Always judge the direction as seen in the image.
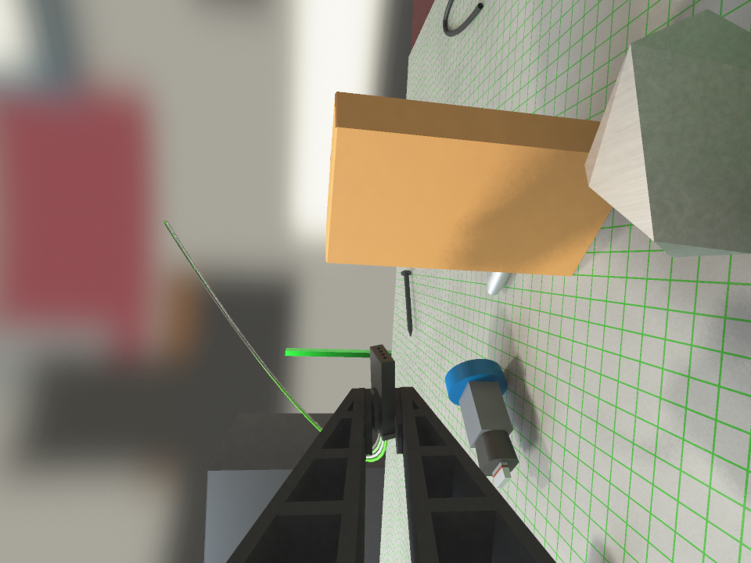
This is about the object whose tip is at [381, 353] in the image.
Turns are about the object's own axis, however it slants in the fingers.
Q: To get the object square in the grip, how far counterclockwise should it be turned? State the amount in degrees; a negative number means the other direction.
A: -19
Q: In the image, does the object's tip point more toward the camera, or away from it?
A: toward
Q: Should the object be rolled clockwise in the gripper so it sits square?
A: yes
